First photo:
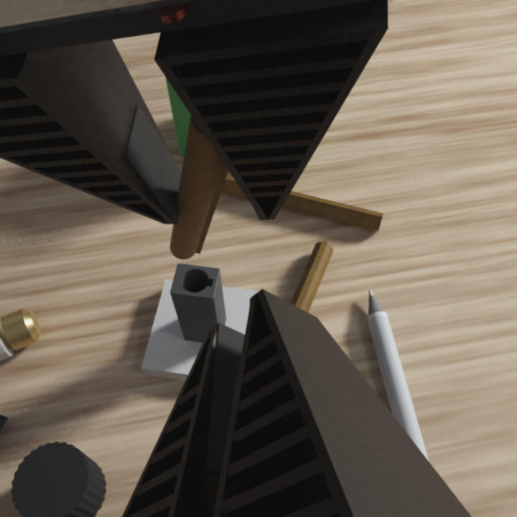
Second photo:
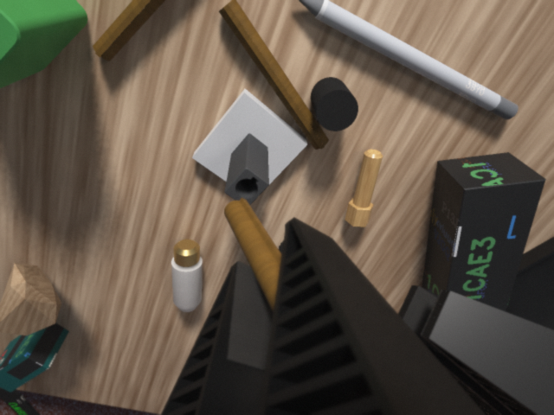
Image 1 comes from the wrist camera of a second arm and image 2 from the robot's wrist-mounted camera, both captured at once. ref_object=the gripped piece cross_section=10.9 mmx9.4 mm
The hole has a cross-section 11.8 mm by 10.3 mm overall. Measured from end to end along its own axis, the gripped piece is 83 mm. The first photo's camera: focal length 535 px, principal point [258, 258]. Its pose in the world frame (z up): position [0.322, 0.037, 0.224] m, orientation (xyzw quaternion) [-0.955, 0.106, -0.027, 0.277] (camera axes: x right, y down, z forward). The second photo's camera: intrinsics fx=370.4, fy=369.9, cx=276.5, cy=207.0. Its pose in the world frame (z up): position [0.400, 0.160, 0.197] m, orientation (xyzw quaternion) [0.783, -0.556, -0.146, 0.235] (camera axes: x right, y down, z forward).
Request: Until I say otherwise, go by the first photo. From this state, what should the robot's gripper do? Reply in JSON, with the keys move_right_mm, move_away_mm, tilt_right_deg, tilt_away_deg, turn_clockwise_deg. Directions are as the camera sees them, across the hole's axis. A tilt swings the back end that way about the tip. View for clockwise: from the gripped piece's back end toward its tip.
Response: {"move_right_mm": 1.5, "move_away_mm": -3.8, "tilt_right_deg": -8, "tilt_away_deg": 17, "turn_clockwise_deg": 0}
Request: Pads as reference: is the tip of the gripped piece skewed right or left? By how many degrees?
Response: left, 27°
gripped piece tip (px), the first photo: [183, 246]
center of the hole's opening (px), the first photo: [195, 280]
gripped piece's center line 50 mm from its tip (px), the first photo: [197, 186]
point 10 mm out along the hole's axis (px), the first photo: [192, 266]
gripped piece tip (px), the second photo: [235, 210]
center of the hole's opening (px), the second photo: [246, 188]
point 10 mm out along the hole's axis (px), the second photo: [245, 200]
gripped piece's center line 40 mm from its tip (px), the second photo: [267, 267]
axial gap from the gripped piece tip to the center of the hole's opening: 17.9 mm
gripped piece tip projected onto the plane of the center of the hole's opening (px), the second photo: [237, 189]
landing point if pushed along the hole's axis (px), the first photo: [189, 272]
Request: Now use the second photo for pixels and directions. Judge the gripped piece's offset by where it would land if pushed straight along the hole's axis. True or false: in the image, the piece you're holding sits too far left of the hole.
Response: True
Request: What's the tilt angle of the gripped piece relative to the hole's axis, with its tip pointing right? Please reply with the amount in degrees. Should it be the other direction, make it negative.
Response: -18
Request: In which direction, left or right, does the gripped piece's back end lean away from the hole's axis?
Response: right
